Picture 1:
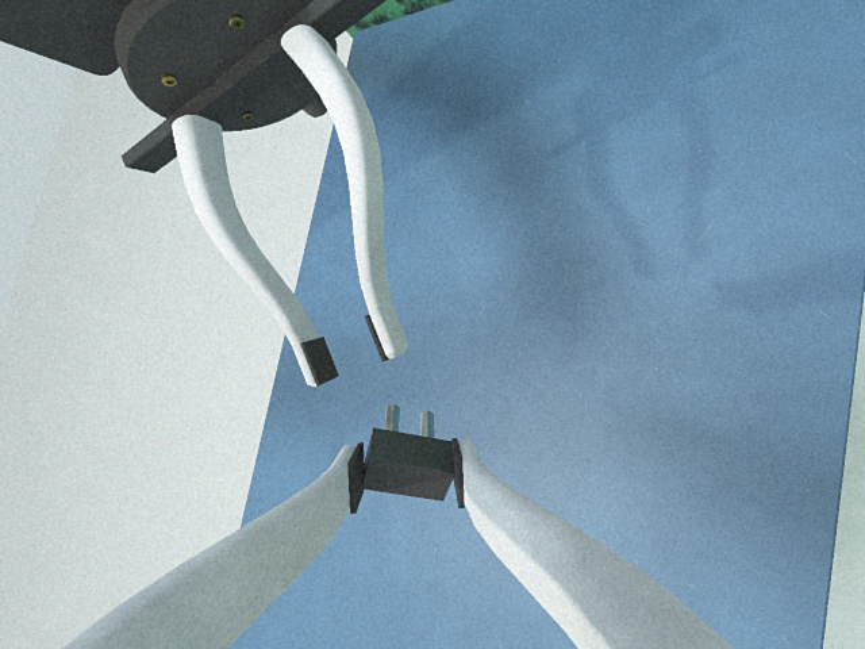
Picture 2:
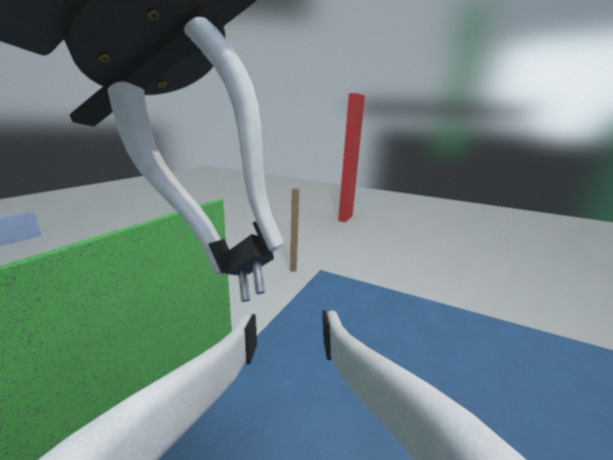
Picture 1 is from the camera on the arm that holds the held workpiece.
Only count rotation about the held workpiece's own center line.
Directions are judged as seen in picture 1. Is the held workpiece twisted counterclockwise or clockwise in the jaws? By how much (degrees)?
Clockwise, 16°
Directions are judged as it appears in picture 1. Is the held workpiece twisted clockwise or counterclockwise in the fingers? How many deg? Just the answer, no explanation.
Clockwise, 16°
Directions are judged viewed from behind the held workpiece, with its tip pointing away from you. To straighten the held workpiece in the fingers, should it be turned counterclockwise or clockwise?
Counterclockwise
